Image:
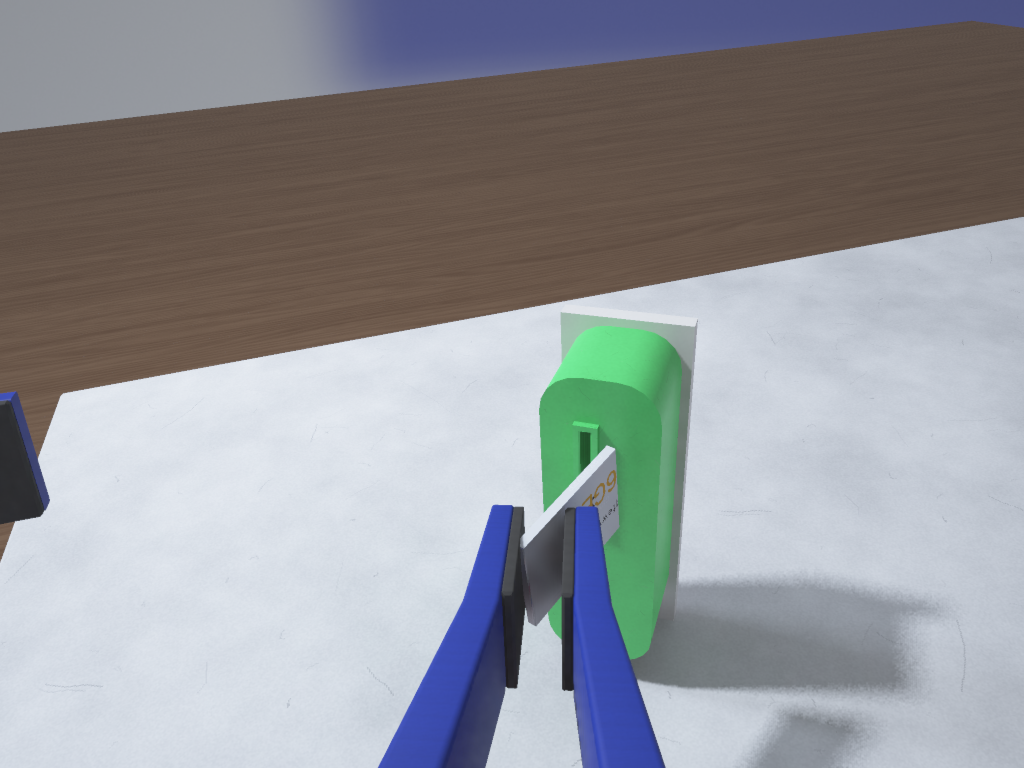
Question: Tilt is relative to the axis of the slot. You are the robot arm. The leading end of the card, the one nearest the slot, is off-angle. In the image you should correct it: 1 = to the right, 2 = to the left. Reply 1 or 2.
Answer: 2
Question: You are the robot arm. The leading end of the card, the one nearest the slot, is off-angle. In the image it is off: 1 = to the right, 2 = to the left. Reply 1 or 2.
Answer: 1
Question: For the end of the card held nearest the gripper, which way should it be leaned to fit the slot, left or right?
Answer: right
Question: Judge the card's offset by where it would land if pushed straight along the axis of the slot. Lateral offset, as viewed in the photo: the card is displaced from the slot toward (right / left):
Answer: Right
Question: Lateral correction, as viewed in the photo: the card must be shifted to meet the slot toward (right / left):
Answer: Left
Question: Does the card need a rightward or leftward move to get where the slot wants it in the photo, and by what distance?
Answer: Leftward, 6.8 mm
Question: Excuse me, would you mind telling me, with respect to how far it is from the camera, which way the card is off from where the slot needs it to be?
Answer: Too near the camera
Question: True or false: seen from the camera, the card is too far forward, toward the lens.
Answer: True
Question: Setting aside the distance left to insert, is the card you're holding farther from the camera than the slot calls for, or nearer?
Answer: Nearer
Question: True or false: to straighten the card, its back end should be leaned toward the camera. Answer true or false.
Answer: true
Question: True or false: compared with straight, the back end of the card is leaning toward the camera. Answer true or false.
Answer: false
